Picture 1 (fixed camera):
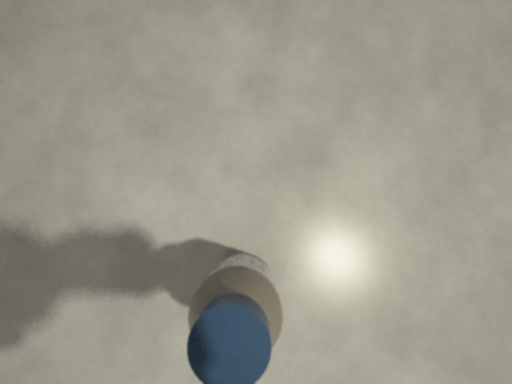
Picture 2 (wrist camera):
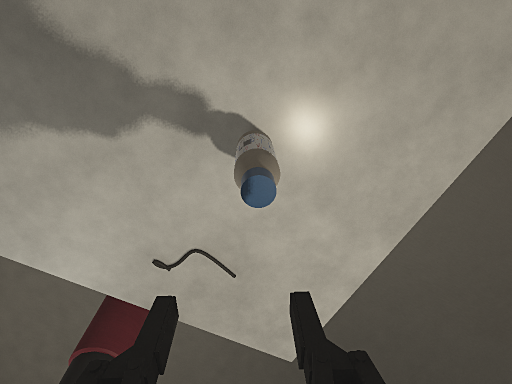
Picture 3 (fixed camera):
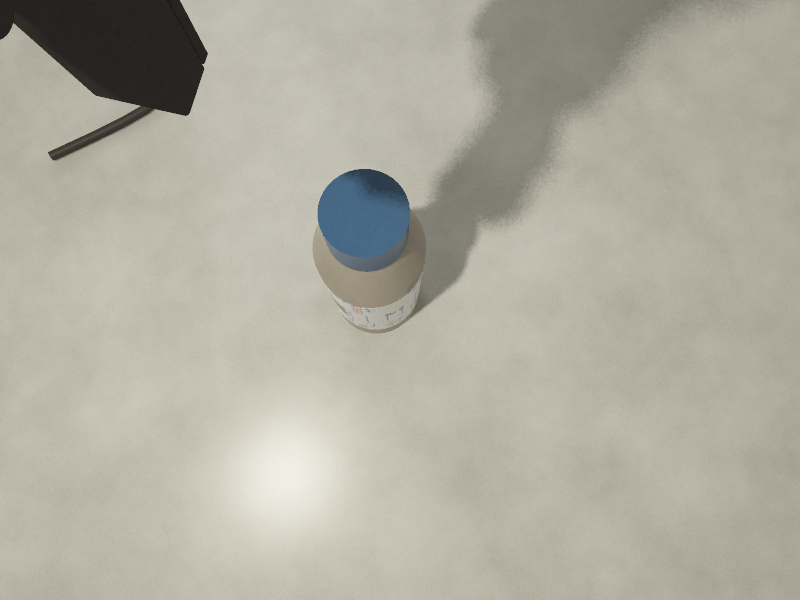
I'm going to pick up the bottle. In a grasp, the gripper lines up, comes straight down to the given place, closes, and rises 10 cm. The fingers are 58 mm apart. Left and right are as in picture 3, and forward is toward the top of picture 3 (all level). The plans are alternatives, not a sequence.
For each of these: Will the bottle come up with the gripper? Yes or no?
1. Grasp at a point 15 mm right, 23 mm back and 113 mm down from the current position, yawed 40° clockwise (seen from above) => Yes
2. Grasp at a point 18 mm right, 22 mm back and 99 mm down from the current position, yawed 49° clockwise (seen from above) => Yes
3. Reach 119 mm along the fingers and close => No
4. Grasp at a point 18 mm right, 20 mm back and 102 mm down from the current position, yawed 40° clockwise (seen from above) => Yes
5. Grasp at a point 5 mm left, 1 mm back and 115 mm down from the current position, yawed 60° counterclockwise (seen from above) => No
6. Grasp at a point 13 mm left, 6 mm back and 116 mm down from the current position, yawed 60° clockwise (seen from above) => No
